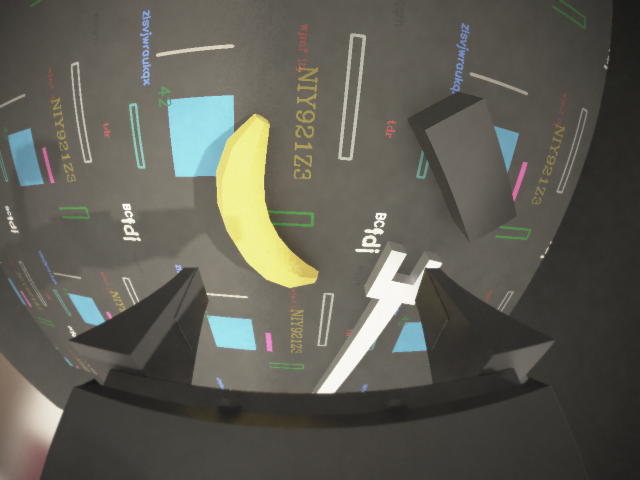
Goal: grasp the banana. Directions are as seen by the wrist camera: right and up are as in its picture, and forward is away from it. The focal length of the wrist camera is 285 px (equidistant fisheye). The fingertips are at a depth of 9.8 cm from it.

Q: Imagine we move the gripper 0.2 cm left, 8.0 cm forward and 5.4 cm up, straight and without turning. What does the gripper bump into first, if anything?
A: The banana

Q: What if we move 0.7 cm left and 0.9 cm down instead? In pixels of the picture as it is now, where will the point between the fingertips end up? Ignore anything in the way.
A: (291, 311)

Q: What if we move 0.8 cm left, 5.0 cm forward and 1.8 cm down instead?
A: (299, 304)

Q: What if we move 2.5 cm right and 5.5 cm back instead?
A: (450, 335)

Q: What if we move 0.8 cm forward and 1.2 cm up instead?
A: (312, 251)
